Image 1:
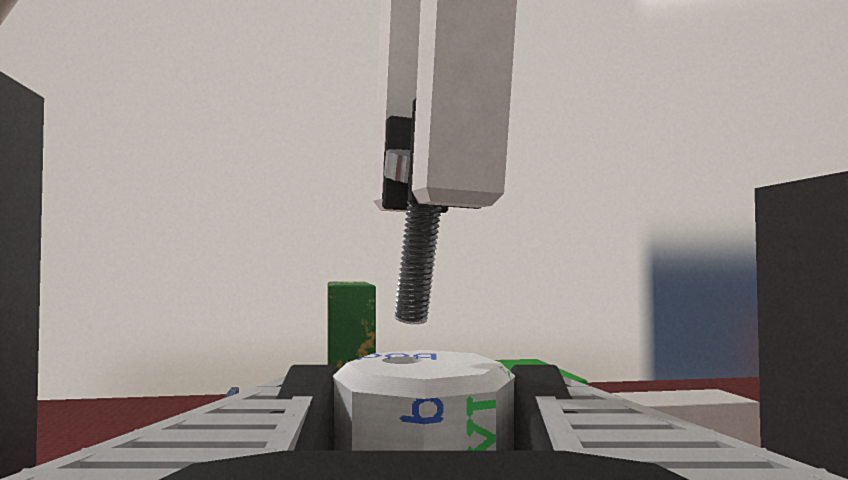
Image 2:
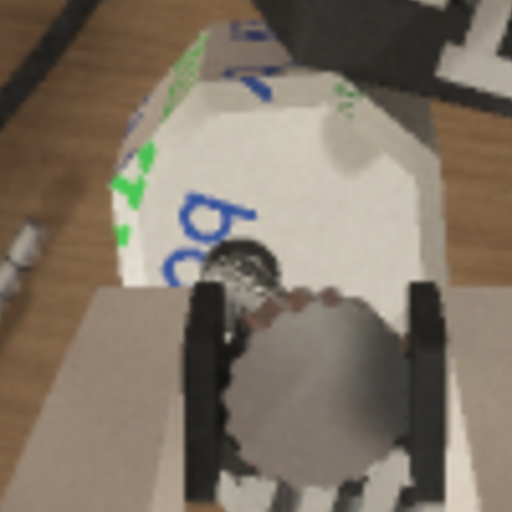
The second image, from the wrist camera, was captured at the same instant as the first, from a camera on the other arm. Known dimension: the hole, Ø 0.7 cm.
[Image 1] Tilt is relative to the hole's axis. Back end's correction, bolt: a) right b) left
b
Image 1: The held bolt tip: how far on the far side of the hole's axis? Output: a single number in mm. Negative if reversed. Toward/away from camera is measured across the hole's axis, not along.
0.4
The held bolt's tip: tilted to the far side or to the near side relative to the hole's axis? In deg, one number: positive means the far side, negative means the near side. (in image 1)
13
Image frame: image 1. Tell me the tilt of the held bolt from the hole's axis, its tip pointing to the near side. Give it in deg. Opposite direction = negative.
-13
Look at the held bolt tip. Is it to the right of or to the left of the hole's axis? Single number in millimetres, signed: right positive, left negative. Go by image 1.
1.5
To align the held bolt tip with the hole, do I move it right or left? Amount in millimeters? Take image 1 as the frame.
1.5 mm left
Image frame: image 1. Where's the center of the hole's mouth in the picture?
(402, 360)
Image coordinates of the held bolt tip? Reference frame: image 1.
(410, 318)
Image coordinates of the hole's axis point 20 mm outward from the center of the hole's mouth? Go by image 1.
(402, 243)
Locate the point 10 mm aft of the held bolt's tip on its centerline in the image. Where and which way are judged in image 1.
(417, 263)
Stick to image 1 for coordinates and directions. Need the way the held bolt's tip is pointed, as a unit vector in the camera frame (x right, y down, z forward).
[-0.12, 0.97, 0.22]
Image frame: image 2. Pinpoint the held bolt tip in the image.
(237, 285)
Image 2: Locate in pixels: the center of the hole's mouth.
(240, 275)
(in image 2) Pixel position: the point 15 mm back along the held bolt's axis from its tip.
(278, 341)
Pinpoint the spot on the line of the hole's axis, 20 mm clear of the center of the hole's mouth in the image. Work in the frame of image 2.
(231, 360)
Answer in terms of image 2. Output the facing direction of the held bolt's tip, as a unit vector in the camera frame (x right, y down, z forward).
[-0.24, -0.31, 0.92]
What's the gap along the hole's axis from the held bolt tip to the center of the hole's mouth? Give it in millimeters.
7.0 mm
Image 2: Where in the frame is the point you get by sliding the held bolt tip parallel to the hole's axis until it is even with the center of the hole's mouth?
(240, 258)
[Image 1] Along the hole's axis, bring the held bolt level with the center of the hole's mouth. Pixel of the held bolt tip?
(410, 359)
